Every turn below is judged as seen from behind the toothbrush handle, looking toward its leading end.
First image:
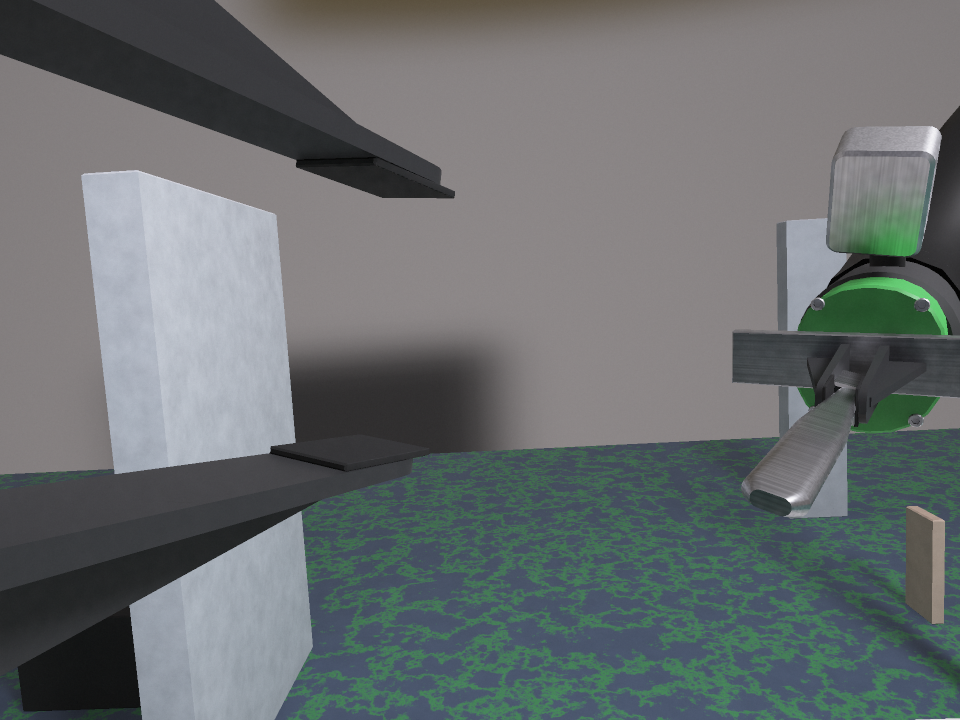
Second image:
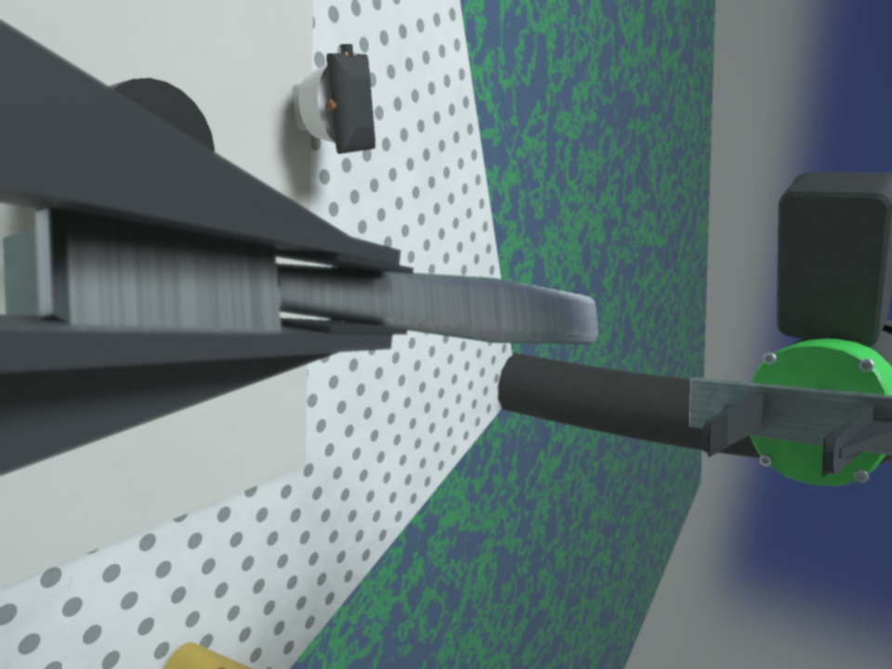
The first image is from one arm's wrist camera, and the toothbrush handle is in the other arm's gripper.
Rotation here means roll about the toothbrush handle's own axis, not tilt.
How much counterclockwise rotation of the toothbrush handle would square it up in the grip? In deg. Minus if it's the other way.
-13
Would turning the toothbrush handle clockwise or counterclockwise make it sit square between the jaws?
clockwise
